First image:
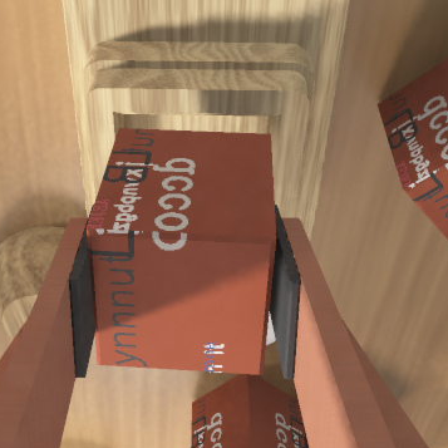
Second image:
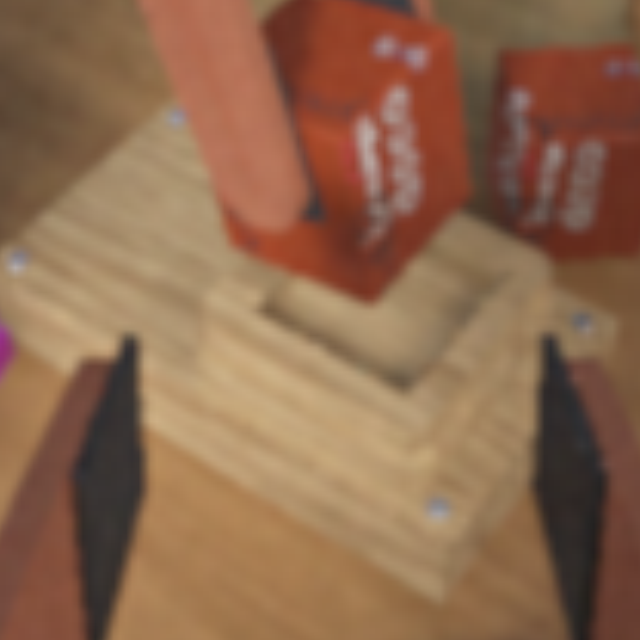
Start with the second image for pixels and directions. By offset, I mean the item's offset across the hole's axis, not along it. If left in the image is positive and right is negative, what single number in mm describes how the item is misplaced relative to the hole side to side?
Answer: +5.3 mm

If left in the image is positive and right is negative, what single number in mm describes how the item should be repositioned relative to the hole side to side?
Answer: -5.3 mm

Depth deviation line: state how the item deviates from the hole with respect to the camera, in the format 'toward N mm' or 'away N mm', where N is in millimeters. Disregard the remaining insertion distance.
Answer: away 3.1 mm

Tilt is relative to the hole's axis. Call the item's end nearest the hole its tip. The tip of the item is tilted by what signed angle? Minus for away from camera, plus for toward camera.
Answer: +2°

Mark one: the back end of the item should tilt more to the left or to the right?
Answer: right
